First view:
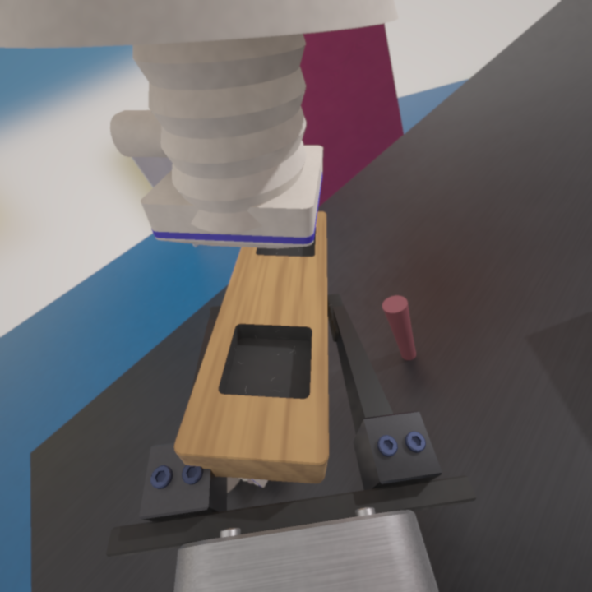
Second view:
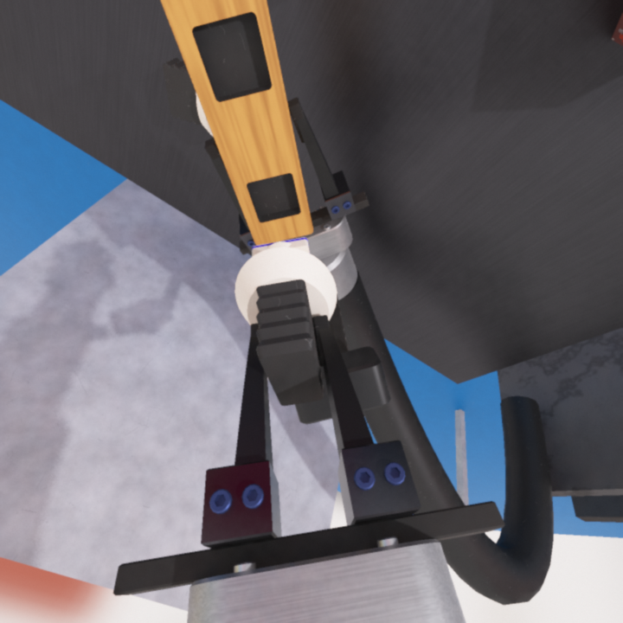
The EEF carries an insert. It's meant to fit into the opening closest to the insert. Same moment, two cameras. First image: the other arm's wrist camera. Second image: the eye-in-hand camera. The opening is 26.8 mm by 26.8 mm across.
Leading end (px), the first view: (252, 226)
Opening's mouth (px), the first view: (269, 357)
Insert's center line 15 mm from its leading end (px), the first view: (240, 145)
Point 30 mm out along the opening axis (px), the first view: (260, 286)
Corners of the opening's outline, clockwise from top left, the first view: (236, 323), (312, 326), (309, 399), (216, 394)
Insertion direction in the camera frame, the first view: [0.01, 0.72, 0.69]
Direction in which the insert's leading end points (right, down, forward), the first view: [0.03, 0.72, 0.69]
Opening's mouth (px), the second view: (274, 199)
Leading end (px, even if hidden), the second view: (283, 256)
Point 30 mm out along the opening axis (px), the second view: (278, 229)
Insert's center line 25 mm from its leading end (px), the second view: (287, 292)
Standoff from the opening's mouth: 49 mm
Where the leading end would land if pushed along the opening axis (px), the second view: (277, 203)
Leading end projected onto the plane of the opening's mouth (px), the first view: (269, 366)
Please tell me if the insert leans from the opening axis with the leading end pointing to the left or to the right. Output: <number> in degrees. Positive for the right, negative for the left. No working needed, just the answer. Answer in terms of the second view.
+1
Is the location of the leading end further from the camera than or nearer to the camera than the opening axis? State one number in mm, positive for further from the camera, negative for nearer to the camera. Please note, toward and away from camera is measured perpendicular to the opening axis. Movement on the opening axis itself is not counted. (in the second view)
+3
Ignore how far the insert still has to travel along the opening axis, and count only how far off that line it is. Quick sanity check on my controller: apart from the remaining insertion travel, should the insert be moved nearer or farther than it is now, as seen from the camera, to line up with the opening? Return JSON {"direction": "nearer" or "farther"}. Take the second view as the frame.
{"direction": "nearer"}
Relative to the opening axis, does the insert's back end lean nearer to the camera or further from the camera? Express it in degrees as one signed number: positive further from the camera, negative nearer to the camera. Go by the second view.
0
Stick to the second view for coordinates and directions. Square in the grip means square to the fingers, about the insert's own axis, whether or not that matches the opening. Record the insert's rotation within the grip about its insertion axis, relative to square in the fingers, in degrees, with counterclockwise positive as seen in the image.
+6°
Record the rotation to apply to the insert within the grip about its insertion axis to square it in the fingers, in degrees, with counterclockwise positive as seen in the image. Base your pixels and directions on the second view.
-6°
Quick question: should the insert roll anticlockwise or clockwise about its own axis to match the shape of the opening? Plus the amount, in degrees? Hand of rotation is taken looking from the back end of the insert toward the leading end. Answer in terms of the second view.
3° anticlockwise
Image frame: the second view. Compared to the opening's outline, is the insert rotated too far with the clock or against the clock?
with
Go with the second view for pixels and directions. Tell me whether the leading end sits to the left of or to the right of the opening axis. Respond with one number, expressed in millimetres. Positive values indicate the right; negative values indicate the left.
+1
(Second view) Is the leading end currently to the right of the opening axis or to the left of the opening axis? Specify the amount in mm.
1 mm right
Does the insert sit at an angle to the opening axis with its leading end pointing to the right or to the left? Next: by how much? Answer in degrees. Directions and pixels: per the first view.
1° right
